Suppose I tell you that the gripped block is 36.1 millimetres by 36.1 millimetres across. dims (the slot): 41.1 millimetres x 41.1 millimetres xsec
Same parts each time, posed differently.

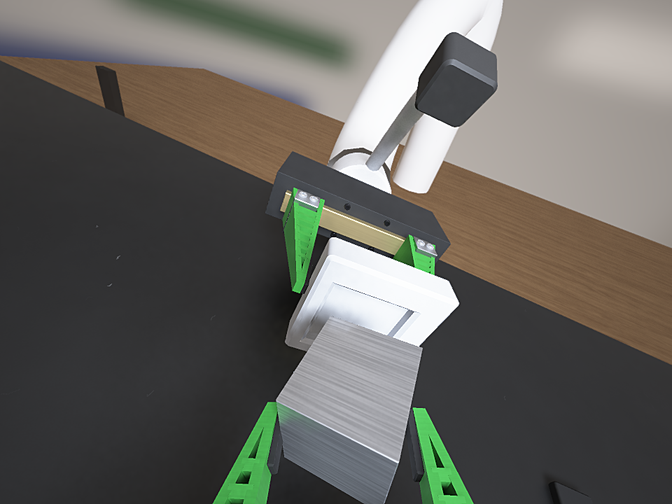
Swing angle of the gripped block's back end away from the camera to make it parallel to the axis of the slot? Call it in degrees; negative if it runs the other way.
+5
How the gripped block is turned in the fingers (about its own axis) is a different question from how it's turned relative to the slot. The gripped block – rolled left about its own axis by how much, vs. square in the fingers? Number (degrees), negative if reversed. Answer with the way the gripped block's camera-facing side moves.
-3
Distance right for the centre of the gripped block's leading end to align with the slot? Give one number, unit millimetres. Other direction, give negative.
-4.9

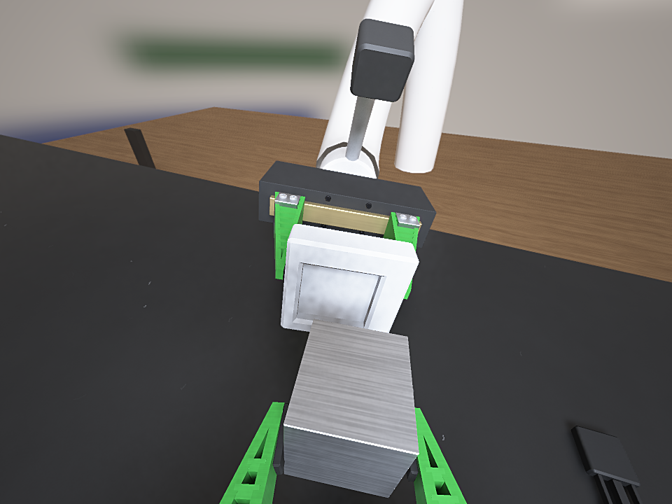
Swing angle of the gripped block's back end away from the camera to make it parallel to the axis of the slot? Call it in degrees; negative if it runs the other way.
+1
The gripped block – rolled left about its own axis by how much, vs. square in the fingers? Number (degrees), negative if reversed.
-7
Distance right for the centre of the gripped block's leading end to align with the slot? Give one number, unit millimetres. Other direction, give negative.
-9.0

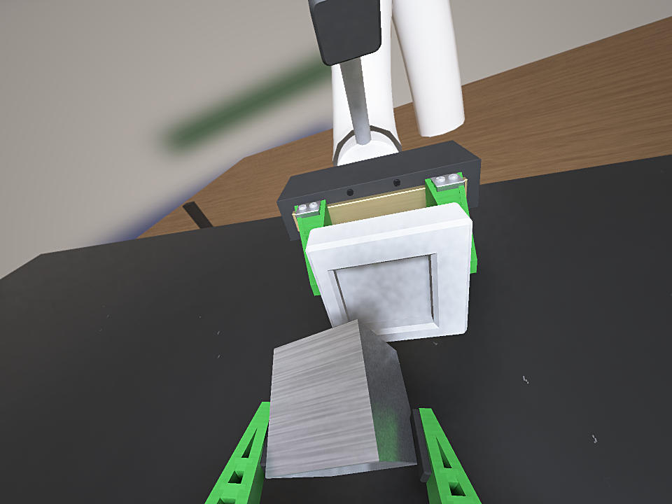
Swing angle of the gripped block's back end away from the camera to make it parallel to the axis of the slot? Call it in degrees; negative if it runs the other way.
-15
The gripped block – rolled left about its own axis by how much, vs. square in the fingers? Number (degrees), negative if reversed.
+30
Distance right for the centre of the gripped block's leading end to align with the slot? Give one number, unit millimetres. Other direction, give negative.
+21.9

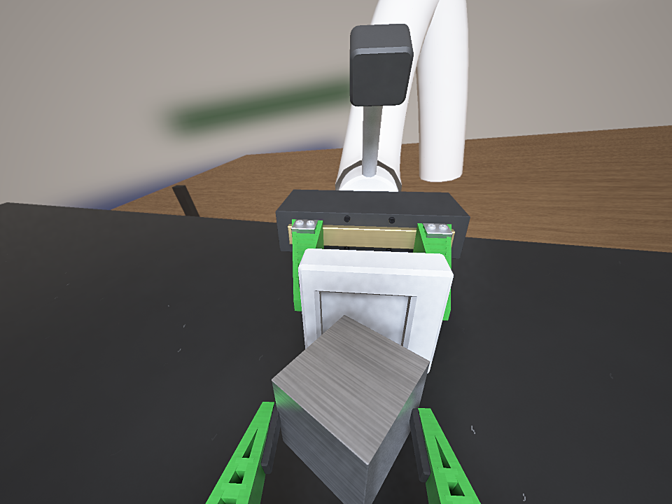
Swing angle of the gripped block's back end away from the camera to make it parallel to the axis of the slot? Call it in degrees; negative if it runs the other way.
+3
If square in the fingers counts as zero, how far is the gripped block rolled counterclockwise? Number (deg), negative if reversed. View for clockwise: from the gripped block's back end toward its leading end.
0
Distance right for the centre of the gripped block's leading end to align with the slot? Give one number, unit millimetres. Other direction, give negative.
-7.2

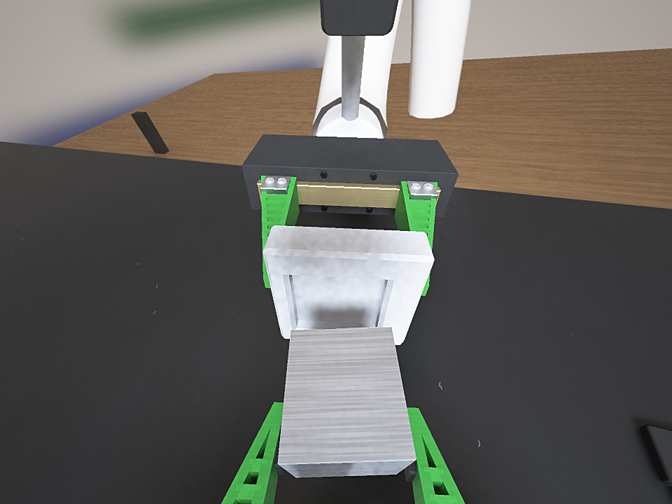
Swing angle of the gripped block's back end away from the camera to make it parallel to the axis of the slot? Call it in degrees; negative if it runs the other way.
-3
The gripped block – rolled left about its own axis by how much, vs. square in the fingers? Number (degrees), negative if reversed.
0
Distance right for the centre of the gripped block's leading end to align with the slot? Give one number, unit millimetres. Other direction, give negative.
-2.7

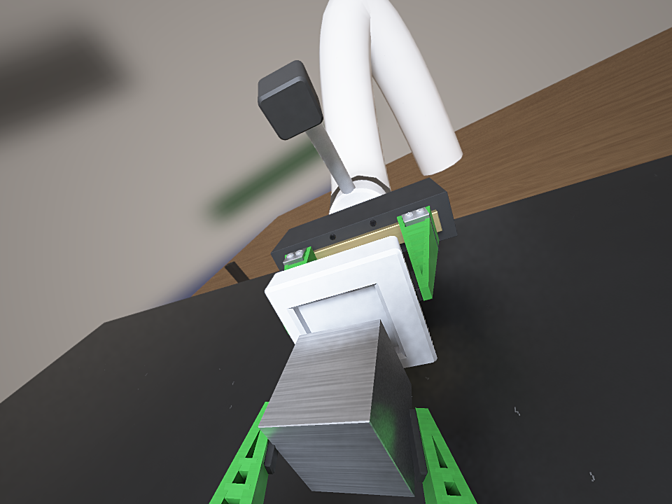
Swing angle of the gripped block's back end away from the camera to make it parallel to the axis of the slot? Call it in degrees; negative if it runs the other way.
-3
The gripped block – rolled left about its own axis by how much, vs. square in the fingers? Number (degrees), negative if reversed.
+25
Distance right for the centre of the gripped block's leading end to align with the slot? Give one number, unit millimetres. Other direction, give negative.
-4.2

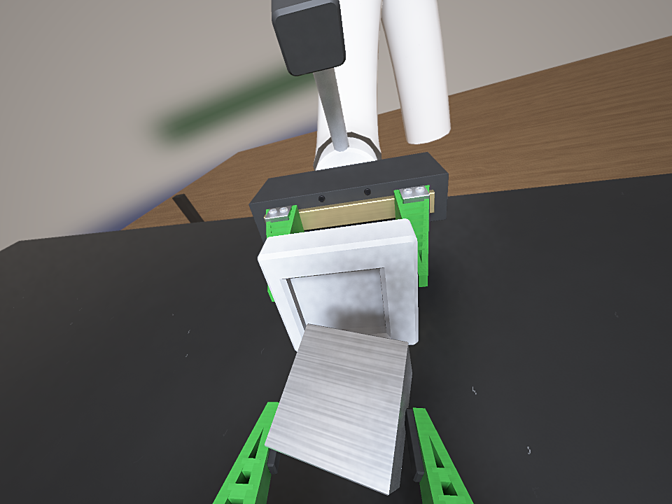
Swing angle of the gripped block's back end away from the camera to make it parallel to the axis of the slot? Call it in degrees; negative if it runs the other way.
-21
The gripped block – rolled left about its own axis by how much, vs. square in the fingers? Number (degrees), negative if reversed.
+13
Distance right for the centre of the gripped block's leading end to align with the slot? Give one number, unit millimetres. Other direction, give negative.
-10.2

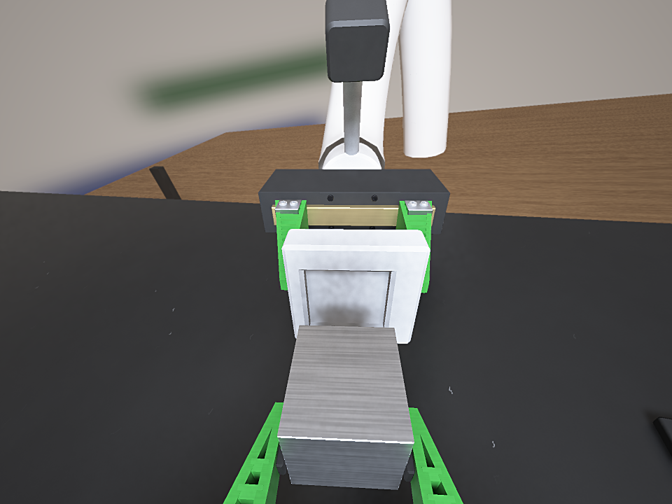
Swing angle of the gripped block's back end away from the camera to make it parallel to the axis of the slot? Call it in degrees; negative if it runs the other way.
0
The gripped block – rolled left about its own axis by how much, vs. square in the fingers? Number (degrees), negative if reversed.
0
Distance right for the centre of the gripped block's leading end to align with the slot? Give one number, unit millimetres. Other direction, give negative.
0.0
